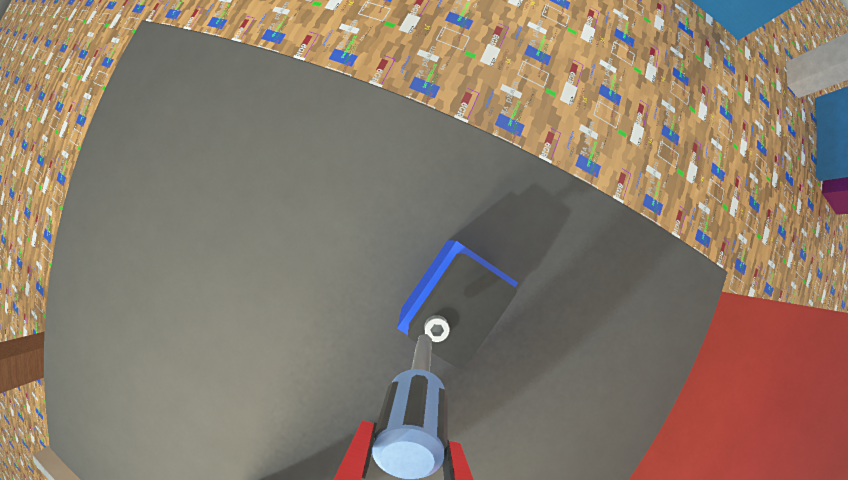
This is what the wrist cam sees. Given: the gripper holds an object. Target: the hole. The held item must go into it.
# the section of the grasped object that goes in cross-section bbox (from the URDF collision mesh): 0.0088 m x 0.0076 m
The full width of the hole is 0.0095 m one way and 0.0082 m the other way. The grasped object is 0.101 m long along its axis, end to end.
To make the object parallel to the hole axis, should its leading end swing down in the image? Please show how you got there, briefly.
Leading end at [424, 340]
50 mm back along its center line: [418, 383]
If it were straight, that would be at [427, 372]
The difference has a component of 12.2 px down in the image
At about 2.05 px/mm, that's 12.2 / 2.05 = 6.0 mm
Its tail end leans asin(6.0 / 50) = 7° that way, so its leading end points up in the image
Answer: yes
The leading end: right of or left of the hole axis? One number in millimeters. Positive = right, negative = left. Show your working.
Leading end at [424, 340], hole at [437, 330]
Gap along the axis ≈ 27.0 mm
Pushed straight in, it lands at [423, 328]
Its miss has a component of 13.3 px left
Scale that way ≈ 1.54 px/mm
Offset = 13.3 / 1.54 = 8.6 mm
Answer: -8.6
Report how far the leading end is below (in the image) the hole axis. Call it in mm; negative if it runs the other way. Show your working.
Leading end at [424, 340], hole at [437, 330]
Gap along the axis ≈ 27.0 mm
Pushed straight in, it lands at [423, 328]
Its miss has a component of 2.1 px up in the image
Scale that way ≈ 1.48 px/mm
Offset = 2.1 / 1.48 = 1.4 mm
Answer: -1.4
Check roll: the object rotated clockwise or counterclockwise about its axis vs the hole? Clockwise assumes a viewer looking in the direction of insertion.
counterclockwise
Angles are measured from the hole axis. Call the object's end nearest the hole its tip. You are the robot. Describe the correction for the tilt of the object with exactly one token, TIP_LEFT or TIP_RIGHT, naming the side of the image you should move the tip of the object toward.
TIP_LEFT
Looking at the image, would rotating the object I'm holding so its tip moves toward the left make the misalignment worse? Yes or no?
No
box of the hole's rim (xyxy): [430, 324, 444, 336]
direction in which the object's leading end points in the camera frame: [0.07, -0.11, 0.99]
